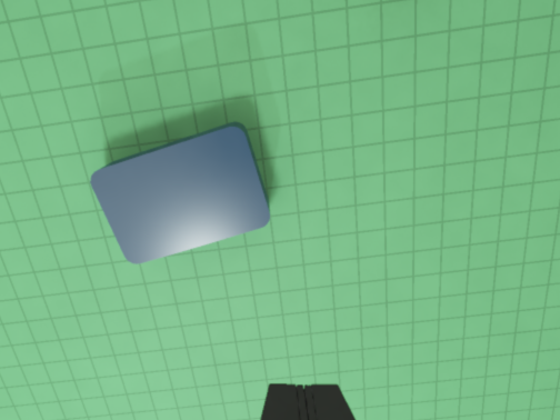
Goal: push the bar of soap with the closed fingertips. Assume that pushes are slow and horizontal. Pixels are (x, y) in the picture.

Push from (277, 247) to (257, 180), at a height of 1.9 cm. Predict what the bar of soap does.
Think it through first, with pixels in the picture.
In the picture, it goes mostly up.
The center of mass is at (185, 194).
The push's line passes right of the center of mass.
Pushing up, right of the center of mass, turns it counterclockwise.
Answer: It slides, and turns counterclockwise by about 25° (seen from above).
